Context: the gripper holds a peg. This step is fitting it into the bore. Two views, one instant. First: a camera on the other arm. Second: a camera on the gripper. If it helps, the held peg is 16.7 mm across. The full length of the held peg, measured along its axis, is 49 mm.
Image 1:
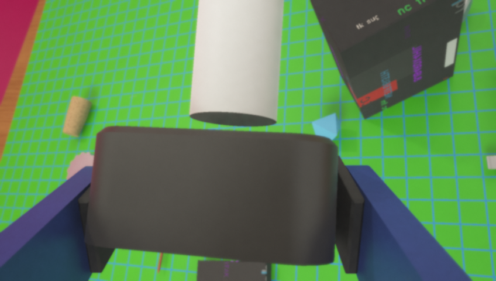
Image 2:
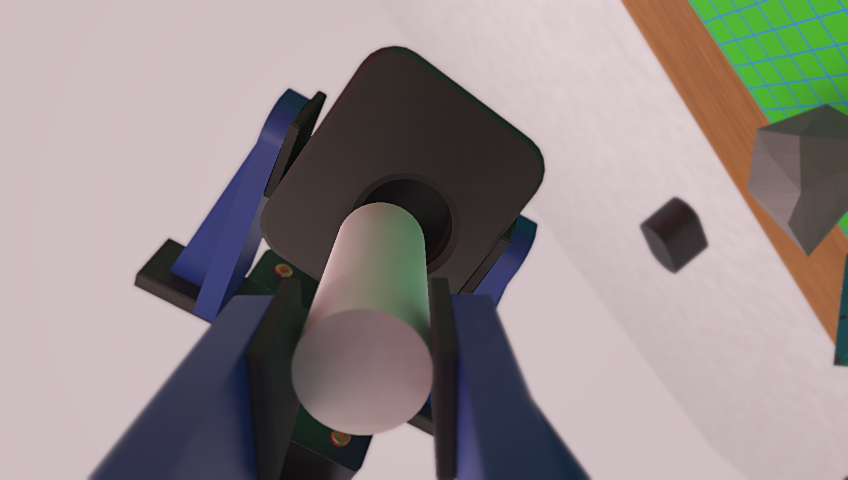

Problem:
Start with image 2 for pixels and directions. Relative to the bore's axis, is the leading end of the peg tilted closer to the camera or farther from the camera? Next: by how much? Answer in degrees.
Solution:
Closer, 0.7°

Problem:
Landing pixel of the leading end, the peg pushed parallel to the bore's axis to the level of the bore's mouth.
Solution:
(381, 239)

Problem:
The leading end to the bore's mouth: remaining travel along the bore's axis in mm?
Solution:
4 mm

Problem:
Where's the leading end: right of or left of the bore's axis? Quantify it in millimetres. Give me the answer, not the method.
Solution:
Left, 4 mm

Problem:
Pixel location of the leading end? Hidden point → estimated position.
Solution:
(380, 245)

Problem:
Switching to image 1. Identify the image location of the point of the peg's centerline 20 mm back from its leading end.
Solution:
(240, 19)

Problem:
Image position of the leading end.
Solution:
(233, 119)

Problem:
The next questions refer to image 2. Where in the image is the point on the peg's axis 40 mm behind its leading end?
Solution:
(367, 339)

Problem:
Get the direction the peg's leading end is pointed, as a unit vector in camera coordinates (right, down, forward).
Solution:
[-0.01, -0.30, 0.95]

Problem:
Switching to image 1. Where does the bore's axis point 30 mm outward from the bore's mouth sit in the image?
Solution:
(256, 2)

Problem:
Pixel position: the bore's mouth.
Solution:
(247, 144)

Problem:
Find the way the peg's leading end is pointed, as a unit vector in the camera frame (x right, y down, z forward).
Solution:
[-0.07, 0.99, -0.11]

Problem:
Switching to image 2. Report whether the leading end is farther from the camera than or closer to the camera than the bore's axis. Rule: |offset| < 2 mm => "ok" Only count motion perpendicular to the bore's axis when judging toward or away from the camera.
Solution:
Farther

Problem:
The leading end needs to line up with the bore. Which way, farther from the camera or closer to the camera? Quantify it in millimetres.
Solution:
Closer, 3 mm

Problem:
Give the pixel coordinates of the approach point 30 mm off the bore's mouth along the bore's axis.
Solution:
(403, 281)

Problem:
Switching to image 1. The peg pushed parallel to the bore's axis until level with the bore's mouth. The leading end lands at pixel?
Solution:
(231, 140)

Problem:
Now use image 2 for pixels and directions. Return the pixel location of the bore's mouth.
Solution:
(404, 227)
